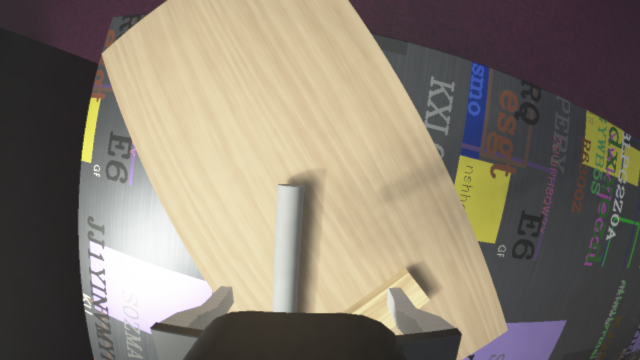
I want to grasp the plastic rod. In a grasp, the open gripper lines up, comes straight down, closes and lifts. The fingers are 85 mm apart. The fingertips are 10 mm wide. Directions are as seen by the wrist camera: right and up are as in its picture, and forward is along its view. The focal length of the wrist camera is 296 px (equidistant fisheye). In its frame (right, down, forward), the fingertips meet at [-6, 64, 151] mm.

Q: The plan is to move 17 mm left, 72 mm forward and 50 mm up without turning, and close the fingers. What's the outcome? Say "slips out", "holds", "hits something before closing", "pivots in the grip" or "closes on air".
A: holds
